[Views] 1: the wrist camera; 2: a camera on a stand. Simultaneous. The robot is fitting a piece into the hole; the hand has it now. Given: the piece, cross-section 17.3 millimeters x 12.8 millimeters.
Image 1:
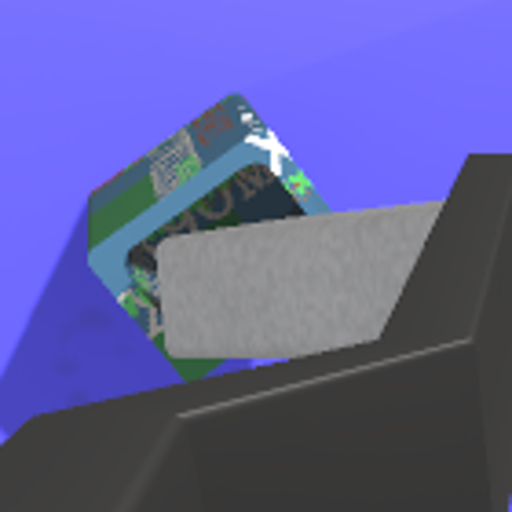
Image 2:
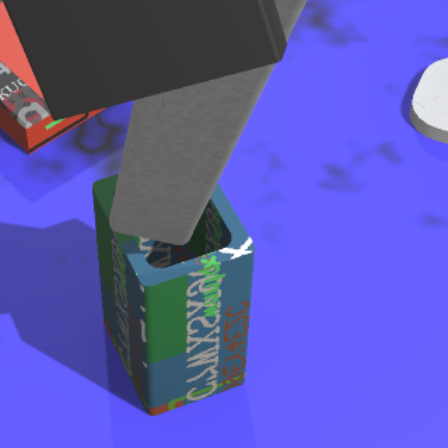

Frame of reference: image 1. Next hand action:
Tilt the piece's tail end 24° left and 11° down in the image, pivoting on its tip. Roll it 32° counterclockwise, as seen from its tail end. Shift the piece 2.0 mm up in the image. Then slide it straight in.
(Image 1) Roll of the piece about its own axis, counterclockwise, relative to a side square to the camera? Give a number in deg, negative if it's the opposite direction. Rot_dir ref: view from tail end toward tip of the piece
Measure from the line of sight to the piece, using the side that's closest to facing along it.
6
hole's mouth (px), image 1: [228, 255]
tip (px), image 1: [236, 286]
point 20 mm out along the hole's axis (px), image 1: [243, 295]
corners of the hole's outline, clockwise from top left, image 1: [115, 259], [260, 154], [335, 251], [195, 357]
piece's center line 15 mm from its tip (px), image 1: [308, 281]
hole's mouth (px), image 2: [171, 215]
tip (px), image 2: [158, 185]
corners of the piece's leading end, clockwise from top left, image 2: [128, 124], [209, 141], [188, 247], [106, 230]
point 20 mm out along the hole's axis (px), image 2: [170, 126]
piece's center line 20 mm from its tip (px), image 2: [171, 146]
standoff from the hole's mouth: 7.1 mm
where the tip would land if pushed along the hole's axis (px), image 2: [159, 215]
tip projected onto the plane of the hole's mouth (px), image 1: [231, 272]
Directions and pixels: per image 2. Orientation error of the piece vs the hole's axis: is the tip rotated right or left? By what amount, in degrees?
6° left
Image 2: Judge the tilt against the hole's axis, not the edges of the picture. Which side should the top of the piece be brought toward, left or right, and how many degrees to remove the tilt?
Left, 6°
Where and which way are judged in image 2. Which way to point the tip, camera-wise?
Toward the camera.
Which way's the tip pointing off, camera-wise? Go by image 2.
Away from the camera.
